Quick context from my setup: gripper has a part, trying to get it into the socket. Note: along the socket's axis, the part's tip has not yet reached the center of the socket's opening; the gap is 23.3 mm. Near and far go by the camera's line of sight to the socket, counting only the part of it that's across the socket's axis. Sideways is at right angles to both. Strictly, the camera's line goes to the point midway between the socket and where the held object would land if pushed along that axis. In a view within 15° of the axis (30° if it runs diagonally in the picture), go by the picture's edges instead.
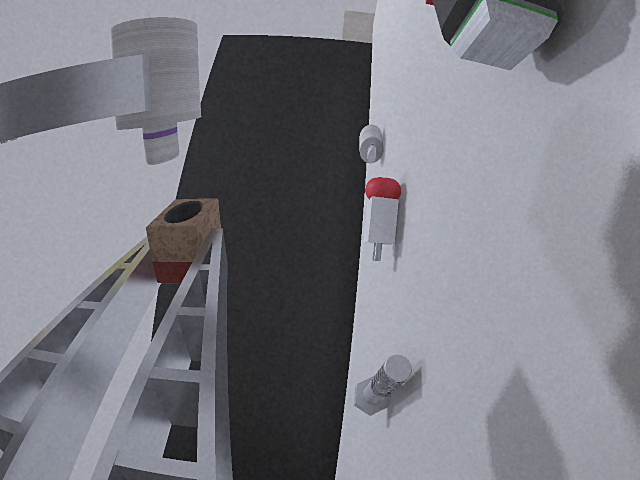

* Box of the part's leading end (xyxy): [147, 153, 178, 165]
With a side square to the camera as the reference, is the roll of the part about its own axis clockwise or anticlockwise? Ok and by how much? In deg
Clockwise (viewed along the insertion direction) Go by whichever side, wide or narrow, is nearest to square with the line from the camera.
Clockwise, 24 degrees
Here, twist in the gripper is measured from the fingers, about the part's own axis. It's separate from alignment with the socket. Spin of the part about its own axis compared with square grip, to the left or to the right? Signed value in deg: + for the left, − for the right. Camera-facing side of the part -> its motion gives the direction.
0
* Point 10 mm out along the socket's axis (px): [181, 186]
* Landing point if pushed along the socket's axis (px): [171, 220]
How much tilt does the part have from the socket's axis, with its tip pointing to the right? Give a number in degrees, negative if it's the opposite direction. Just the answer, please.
0
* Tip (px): [163, 158]
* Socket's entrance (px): [184, 211]
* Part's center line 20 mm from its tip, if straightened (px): [158, 102]
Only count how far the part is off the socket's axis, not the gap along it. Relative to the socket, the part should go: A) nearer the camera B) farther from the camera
B
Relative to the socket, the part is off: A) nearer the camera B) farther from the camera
A
